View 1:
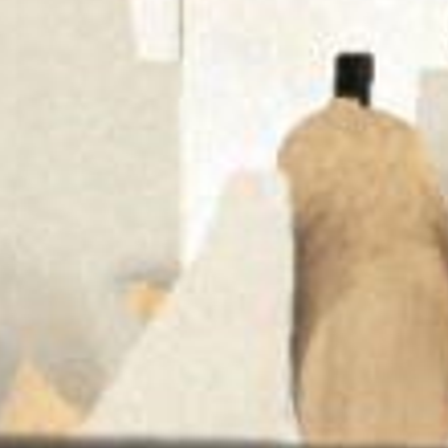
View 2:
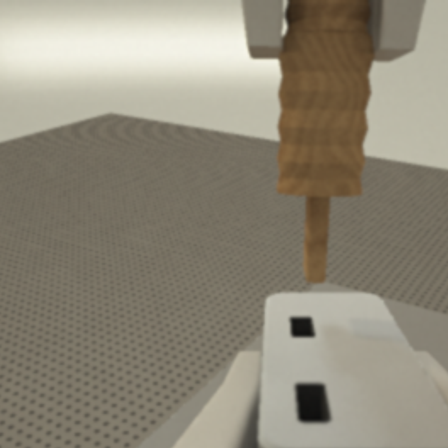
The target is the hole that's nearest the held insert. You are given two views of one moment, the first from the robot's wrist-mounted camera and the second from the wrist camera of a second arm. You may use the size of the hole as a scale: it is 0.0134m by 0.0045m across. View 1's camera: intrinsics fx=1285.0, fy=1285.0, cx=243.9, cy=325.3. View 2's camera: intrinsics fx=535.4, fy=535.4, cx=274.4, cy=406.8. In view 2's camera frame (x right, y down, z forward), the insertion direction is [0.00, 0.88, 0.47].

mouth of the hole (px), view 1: (351,104)
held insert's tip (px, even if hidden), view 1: (339,148)
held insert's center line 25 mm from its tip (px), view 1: (354,233)
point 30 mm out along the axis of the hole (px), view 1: (376,197)
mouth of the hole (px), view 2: (301,326)
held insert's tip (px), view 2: (313,275)
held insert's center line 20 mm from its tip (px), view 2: (318,171)
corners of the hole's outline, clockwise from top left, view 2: (290,316), (310,316), (314,337), (292,337)
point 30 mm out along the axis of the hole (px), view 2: (305,174)
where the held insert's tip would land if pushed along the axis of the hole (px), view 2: (312,323)
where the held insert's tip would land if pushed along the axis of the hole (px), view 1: (332,118)
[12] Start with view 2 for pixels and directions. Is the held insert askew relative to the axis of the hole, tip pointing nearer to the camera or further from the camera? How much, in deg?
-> 0 deg
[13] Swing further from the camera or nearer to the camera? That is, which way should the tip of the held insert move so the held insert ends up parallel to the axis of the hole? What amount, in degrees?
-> 0 deg
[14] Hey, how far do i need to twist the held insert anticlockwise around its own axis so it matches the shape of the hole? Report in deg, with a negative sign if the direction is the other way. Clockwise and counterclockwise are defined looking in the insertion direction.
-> 0
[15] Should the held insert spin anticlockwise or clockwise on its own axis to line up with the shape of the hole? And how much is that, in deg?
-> 0 deg
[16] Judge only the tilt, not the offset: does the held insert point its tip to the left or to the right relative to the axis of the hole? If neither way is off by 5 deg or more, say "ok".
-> ok
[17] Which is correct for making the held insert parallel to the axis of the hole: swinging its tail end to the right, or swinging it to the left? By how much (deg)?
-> 1 deg left
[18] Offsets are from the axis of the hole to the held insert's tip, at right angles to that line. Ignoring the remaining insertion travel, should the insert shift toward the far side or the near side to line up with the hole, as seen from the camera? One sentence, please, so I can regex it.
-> It should shift toward the near side.
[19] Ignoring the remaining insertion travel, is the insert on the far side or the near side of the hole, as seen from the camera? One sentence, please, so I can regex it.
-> It is on the far side.
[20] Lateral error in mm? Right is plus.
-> 2 mm
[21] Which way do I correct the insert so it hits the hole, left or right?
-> left
